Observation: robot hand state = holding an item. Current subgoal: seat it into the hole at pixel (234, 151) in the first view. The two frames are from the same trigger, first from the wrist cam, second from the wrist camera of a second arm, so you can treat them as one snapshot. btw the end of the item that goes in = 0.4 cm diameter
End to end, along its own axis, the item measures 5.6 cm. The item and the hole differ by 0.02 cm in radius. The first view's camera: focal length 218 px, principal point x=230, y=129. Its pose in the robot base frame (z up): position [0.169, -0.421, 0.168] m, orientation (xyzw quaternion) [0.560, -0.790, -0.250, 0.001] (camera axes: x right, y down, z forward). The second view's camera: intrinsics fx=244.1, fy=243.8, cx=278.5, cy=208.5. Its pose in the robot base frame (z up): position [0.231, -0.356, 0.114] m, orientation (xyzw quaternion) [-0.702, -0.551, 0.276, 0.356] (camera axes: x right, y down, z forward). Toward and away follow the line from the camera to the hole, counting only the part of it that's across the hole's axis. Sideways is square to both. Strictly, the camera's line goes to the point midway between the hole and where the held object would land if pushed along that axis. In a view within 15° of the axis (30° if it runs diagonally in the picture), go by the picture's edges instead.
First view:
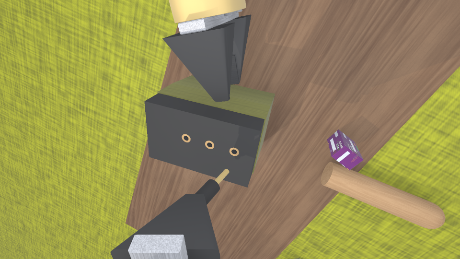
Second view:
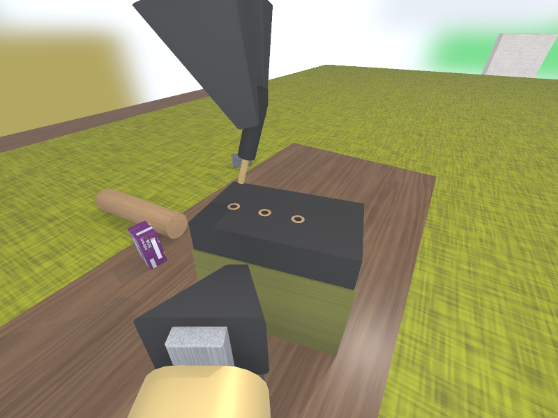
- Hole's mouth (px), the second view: x=233, y=206
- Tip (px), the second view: x=240, y=182
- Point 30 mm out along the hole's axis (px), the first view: x=221, y=176

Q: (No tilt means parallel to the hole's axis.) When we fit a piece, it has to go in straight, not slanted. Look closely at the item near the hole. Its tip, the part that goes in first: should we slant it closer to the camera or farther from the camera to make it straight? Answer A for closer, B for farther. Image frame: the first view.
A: B
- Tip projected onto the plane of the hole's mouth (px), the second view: x=241, y=199
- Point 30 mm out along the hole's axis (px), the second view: x=229, y=160
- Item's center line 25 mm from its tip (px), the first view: x=207, y=191

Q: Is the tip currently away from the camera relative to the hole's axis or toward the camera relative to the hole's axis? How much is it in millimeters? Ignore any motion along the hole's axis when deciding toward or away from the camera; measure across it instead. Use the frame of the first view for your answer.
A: Away, 10 mm

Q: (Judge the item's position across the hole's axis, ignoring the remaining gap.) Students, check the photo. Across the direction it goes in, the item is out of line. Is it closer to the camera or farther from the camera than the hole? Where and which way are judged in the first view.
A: Farther
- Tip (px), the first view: x=227, y=170
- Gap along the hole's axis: 12 mm
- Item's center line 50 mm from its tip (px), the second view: x=258, y=99

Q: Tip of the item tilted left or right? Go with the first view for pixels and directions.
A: Right

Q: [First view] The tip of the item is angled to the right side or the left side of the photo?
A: It is angled to the right side.
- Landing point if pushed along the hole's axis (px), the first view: x=231, y=161

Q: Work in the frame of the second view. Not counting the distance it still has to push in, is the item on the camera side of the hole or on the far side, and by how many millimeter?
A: On the far side, 8 mm.

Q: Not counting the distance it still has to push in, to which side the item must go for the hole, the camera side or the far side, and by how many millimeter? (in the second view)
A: To the camera side, 8 mm.
